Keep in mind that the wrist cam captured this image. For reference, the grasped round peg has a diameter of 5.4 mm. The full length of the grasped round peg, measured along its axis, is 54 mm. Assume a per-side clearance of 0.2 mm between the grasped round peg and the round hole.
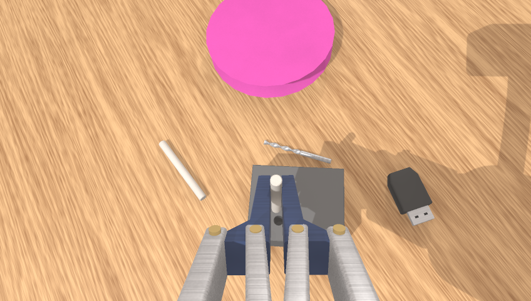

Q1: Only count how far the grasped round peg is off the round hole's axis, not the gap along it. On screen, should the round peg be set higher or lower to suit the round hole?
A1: lower

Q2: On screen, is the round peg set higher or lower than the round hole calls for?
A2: higher

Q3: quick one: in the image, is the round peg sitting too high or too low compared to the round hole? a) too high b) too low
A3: a

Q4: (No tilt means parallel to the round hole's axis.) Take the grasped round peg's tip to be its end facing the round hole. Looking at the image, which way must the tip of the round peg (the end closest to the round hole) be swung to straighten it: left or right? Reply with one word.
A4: right

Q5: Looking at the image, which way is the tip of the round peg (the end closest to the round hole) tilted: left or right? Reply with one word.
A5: left

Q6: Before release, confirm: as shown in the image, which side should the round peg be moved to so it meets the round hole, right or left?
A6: Right

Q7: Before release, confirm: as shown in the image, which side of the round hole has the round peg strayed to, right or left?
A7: Left
